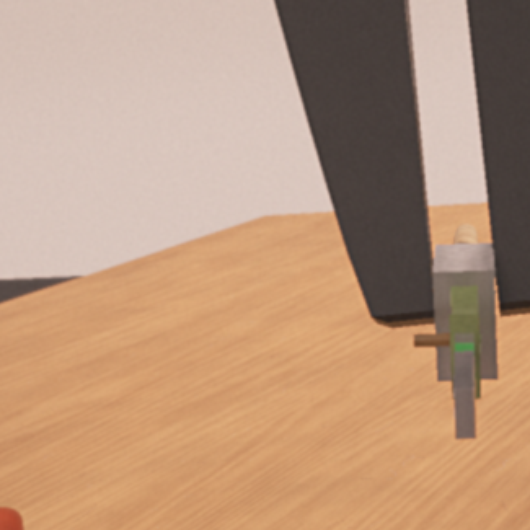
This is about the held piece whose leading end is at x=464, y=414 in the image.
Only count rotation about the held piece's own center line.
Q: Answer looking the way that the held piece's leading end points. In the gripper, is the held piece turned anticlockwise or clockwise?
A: anticlockwise
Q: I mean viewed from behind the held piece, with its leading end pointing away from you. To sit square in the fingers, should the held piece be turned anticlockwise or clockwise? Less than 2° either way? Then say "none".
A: clockwise
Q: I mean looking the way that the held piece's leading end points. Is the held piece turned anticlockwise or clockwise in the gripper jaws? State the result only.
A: anticlockwise
